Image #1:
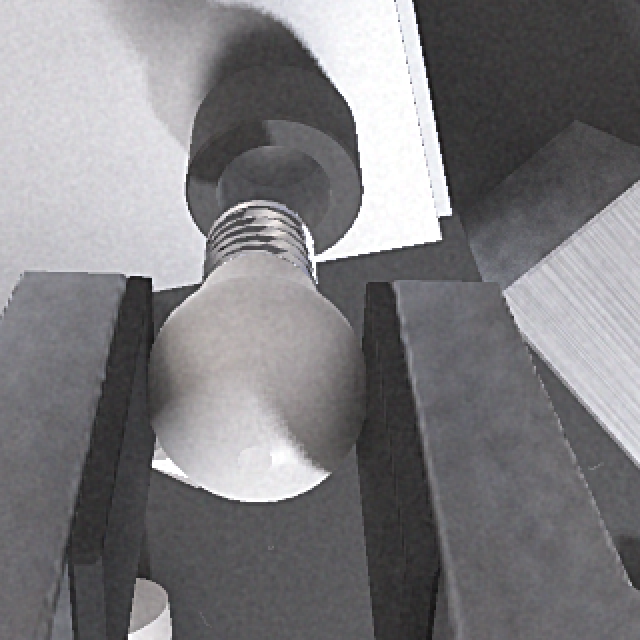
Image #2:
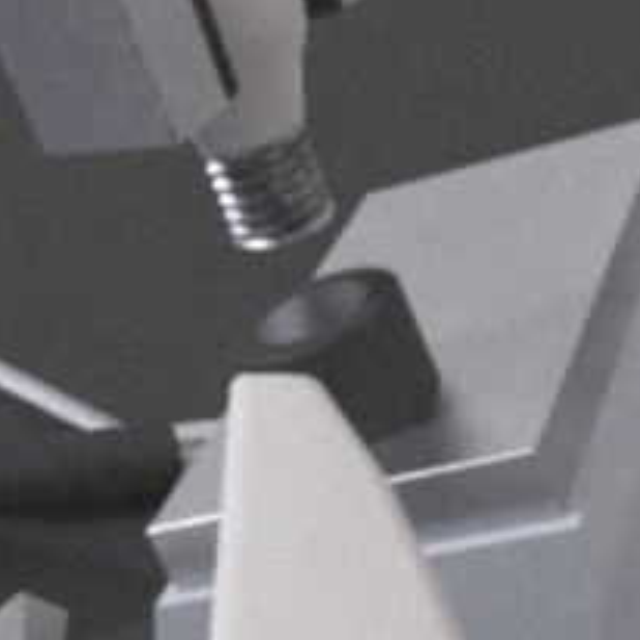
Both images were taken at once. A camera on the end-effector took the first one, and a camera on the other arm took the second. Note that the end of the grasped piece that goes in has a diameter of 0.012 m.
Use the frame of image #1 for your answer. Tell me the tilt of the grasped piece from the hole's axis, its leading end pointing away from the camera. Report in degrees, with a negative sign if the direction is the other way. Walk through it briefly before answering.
If it were straight, the grasped piece would be seen about 36° from end-on
It's seen about 30° from end-on
Its rear end leans 36 - 30 = 6° toward the camera, so its leading end points away from the camera
Final answer: +6
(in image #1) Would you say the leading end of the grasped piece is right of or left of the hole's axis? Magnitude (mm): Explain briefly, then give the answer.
Leading end at (259, 245), hole at (274, 194)
Gap along the axis ≈ 10.1 mm
Pushed straight in, it lands at (261, 194)
Its miss has a component of 13.2 px left
Scale that way ≈ 8.56 px/mm
Offset = 13.2 / 8.56 = 1.5 mm
Final answer: Left, 1.5 mm
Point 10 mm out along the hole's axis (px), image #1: (273, 245)
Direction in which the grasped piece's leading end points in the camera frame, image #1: [0.03, -0.44, 0.90]
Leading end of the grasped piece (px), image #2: (284, 226)
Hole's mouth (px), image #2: (312, 311)
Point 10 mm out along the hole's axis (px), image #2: (277, 233)
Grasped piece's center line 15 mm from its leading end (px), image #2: (242, 105)
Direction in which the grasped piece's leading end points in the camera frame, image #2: [0.30, 0.89, 0.34]
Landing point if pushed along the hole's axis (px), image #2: (319, 304)
